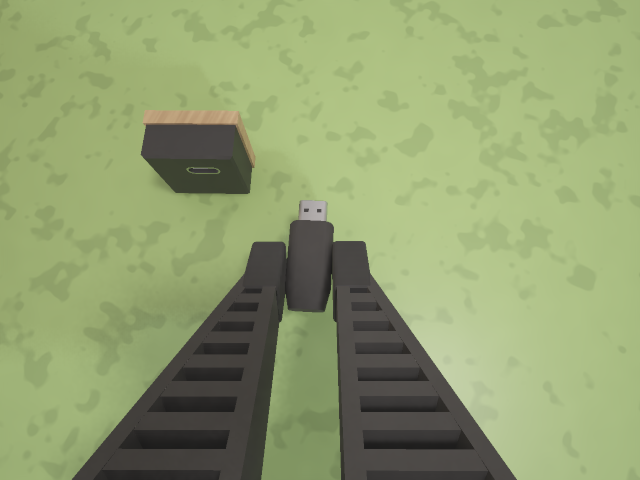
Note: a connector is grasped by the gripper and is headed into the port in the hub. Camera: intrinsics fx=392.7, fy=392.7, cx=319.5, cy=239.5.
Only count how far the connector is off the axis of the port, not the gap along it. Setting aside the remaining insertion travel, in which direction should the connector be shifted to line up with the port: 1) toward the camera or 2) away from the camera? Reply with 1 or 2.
2
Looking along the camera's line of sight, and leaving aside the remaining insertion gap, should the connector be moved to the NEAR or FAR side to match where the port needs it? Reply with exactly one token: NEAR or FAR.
FAR
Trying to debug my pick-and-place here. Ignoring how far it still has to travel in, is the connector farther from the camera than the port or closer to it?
Closer
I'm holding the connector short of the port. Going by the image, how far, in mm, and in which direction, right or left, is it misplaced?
32.7 mm, right
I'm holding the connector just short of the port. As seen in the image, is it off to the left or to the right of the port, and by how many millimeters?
To the right, 32.7 mm
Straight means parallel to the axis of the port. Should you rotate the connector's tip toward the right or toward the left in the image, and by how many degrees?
Toward the left, 2°
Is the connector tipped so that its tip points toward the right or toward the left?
Its tip points toward the right.
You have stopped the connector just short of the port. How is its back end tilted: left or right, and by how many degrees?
Left, 2°
